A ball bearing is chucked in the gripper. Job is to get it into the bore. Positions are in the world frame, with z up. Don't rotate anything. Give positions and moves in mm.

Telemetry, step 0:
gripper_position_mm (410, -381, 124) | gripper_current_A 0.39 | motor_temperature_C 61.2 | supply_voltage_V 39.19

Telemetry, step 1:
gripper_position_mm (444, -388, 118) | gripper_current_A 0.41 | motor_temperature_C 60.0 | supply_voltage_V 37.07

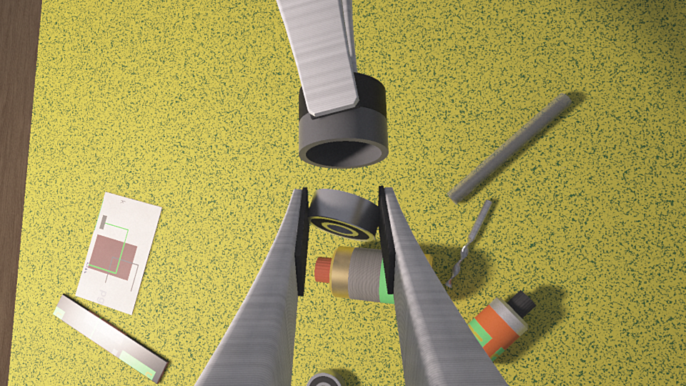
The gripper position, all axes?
(444, -388, 118)
